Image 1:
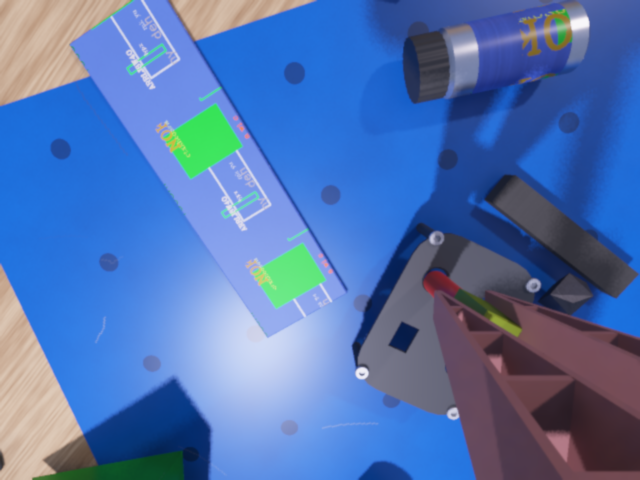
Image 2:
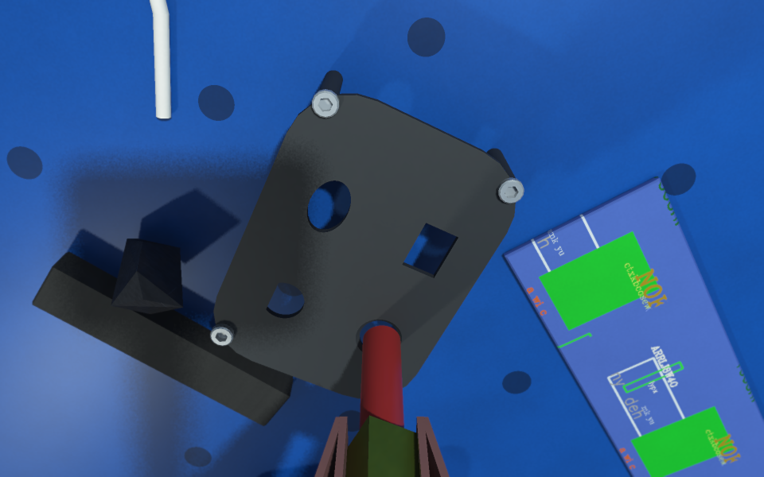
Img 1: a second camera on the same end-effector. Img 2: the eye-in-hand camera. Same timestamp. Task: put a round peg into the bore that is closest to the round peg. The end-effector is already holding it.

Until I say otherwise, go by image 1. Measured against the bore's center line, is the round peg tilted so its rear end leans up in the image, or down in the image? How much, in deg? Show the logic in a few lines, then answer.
Tip at [435, 282]
10 mm back along its center line: [442, 288]
If it were straight, that would be at [442, 289]
The difference has a component of 1.0 px up in the image
At about 2.26 px/mm, that's 1.0 / 2.26 = 0.4 mm
Its rear end leans asin(0.4 / 10) = 2° that way, so its tip points down in the image
Answer: up, 2 degrees

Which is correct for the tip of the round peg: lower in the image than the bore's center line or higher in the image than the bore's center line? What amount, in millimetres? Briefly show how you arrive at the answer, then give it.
Tip at [435, 282], bore at [436, 280]
Gap along the axis ≈ 1.4 mm
Pushed straight in, it lands at [434, 281]
Its miss has a component of 0.7 px down in the image
Scale that way ≈ 2.13 px/mm
Offset = 0.7 / 2.13 = 0.3 mm
Answer: lower, 0.3 mm
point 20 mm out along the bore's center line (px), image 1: [451, 296]
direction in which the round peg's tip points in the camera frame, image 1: [0.00, -0.16, 0.99]
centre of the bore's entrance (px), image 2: [378, 338]
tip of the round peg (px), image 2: [381, 340]
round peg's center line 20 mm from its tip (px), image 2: [381, 391]
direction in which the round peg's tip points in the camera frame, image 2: [0.00, -0.48, 0.87]
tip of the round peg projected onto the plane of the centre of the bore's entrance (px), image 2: [381, 337]
